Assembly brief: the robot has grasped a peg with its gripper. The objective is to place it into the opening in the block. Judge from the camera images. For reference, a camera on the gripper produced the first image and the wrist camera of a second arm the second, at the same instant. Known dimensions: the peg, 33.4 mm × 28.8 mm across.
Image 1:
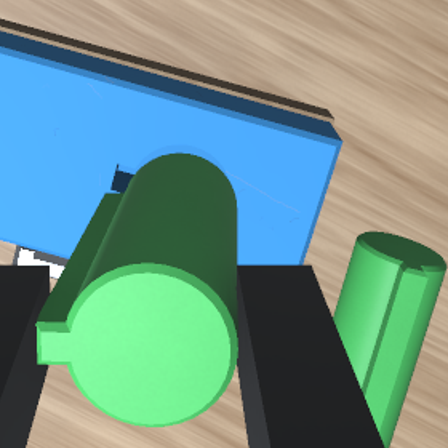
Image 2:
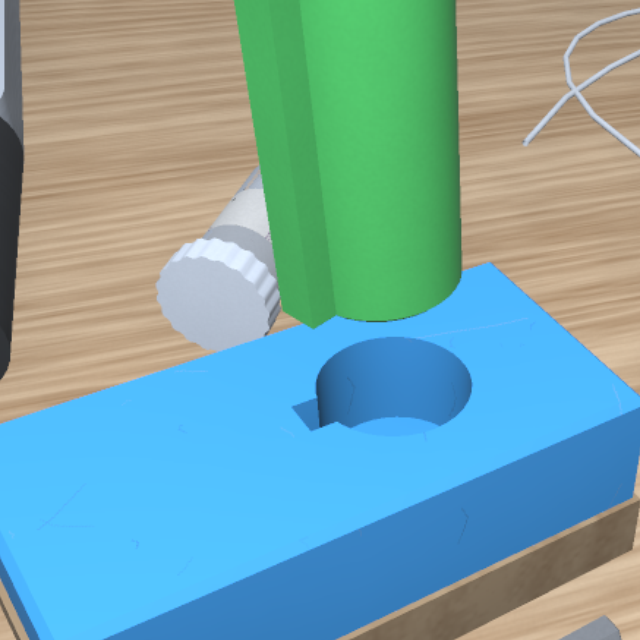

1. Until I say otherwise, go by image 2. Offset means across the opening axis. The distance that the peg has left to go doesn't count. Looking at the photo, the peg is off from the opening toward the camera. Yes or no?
No
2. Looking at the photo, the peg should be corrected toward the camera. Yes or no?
Yes
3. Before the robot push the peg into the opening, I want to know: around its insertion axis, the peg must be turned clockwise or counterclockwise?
Clockwise
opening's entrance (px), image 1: [179, 195]
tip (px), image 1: [180, 207]
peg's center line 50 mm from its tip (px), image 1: [164, 280]
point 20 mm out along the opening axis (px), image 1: [177, 217]
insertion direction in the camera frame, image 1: [0.04, -0.20, 0.98]
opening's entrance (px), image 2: [394, 384]
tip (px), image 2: [380, 276]
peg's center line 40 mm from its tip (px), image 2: [362, 59]
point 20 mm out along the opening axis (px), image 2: [391, 296]
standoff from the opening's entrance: 22.1 mm
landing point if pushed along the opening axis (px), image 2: [383, 373]
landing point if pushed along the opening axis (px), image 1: [182, 182]
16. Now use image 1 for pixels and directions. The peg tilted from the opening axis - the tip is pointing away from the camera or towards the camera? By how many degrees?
away, 0.8 degrees
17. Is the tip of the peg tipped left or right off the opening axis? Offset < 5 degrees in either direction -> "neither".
neither
